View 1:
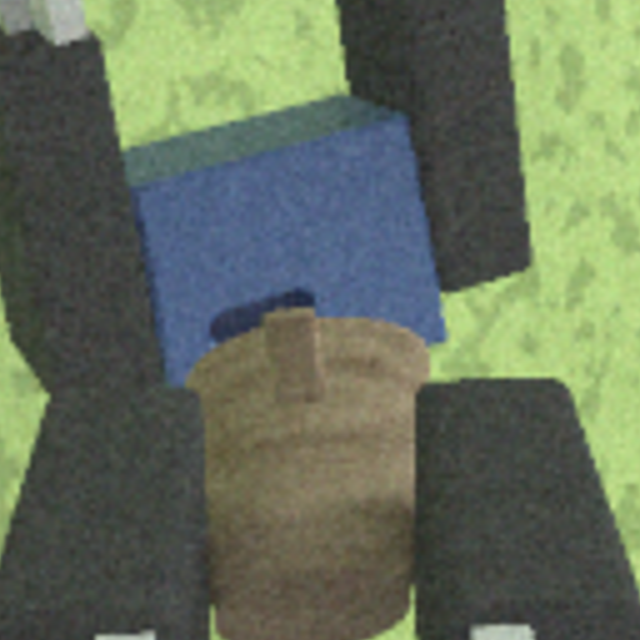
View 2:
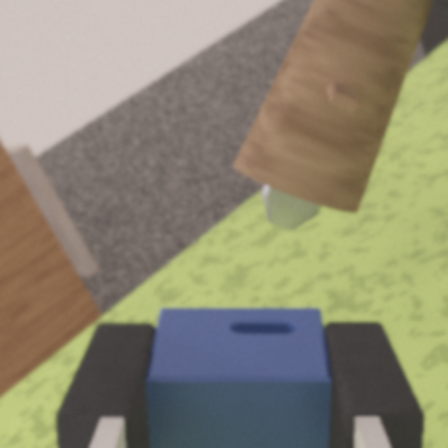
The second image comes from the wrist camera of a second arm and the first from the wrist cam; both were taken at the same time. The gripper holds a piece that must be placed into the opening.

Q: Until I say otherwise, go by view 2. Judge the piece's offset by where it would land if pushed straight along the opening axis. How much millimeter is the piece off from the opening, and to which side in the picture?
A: 2.2 mm to the right
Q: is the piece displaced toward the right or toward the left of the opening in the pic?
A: toward the right
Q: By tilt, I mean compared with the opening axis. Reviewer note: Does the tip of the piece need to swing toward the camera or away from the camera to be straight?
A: The tip needs to swing 2.7° away from the camera.
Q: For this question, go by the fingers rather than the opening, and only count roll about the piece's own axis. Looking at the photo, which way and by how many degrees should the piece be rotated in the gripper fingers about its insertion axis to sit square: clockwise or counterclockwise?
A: clockwise, 7.3°
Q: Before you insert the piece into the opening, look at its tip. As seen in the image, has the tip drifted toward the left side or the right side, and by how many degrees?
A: The left side, 20.6 degrees
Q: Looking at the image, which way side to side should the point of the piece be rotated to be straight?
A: Right
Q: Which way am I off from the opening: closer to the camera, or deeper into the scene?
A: Closer to the camera.
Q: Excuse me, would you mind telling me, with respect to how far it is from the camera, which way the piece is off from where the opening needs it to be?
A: Too near the camera
